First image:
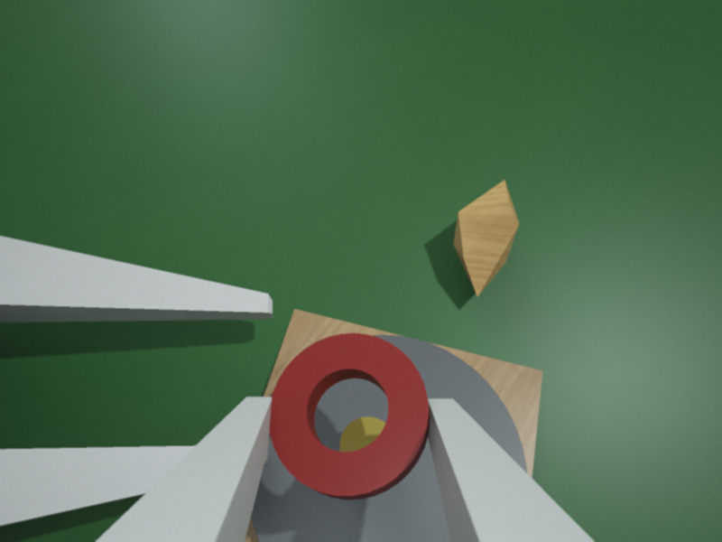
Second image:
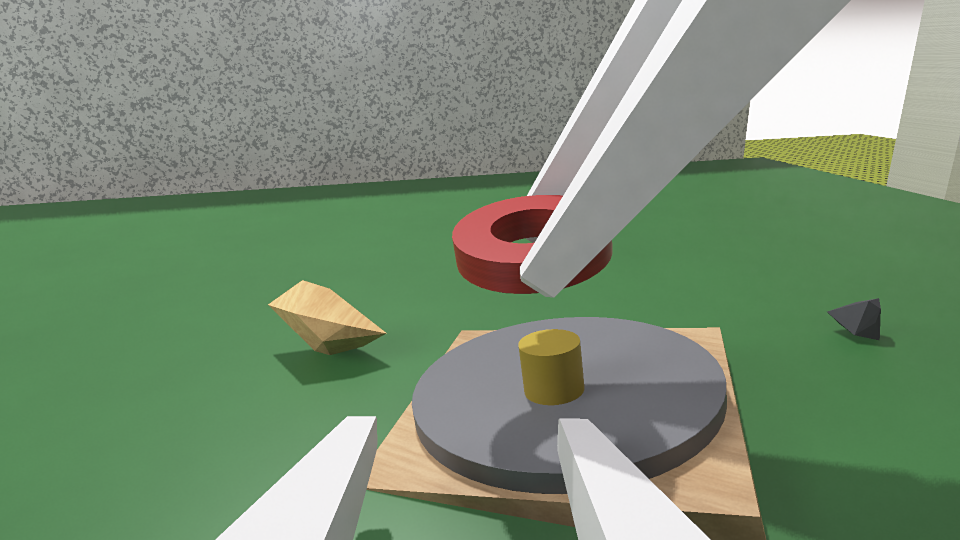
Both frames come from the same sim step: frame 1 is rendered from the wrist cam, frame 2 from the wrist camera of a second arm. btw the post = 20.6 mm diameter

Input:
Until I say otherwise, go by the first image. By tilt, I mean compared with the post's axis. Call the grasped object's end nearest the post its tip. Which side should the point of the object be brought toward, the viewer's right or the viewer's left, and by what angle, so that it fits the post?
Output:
The viewer's left, 10°
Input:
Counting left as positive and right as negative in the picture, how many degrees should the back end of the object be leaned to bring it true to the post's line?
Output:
-10°
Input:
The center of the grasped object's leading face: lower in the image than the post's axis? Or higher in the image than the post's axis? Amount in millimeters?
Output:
higher, 2.1 mm
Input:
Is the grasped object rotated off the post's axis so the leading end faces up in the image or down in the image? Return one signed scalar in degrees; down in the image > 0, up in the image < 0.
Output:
0
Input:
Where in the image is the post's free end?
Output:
(368, 445)
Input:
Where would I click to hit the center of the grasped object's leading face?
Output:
(352, 416)
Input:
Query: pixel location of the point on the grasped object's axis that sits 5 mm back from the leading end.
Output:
(349, 413)
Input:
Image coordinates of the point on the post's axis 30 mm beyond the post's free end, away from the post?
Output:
(371, 425)
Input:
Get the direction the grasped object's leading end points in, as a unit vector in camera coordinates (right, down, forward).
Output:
[0.16, 0.47, 0.87]
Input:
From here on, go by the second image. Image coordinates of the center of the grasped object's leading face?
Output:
(533, 254)
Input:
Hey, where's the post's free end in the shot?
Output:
(548, 341)
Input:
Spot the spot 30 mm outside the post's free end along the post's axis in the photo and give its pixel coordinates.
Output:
(539, 256)
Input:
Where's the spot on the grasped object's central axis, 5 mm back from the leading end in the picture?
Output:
(532, 239)
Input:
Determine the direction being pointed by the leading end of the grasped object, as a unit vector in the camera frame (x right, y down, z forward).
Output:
[0.13, 0.87, 0.47]
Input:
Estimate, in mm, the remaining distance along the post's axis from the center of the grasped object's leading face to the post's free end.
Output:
32.6 mm
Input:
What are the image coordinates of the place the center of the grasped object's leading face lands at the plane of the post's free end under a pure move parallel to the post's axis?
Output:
(544, 350)
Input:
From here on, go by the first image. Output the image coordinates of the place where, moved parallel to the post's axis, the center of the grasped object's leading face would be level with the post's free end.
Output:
(352, 439)
